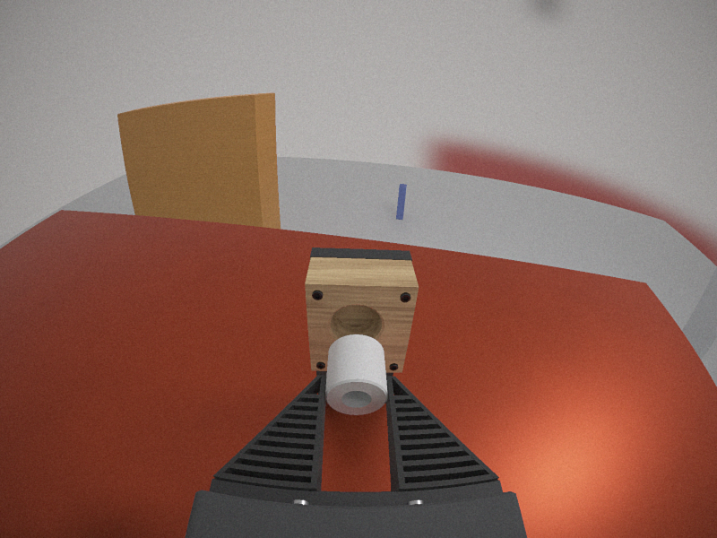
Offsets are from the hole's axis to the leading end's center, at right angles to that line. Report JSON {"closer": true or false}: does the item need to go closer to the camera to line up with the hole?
{"closer": true}
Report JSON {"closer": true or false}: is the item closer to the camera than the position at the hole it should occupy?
{"closer": false}
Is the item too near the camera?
No
